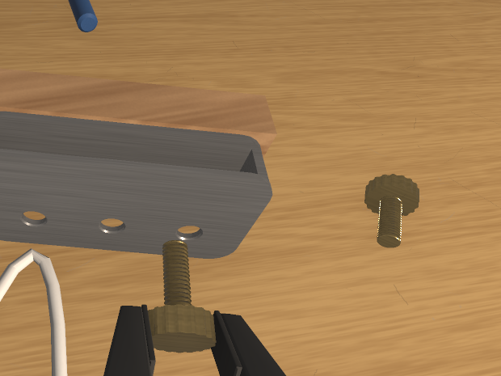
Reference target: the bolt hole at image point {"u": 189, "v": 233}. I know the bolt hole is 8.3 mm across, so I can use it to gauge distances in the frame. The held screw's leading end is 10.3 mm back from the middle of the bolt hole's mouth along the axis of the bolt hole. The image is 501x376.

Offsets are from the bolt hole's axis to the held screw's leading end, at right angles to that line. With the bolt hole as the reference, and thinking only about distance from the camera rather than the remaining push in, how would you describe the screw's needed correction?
Further from the camera
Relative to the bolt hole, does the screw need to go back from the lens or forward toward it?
Back from the lens, 9.9 mm.
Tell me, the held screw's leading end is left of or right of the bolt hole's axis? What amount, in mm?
Left, 5.0 mm
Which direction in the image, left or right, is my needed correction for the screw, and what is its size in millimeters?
Right, 5.0 mm
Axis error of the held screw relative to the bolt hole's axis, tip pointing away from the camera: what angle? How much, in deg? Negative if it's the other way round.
-1.8
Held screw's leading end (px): [174, 245]
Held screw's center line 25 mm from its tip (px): [178, 325]
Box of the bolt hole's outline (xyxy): [177, 226, 201, 239]
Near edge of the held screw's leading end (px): [174, 239]
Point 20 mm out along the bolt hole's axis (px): [194, 287]
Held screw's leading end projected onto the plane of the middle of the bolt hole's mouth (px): [172, 218]
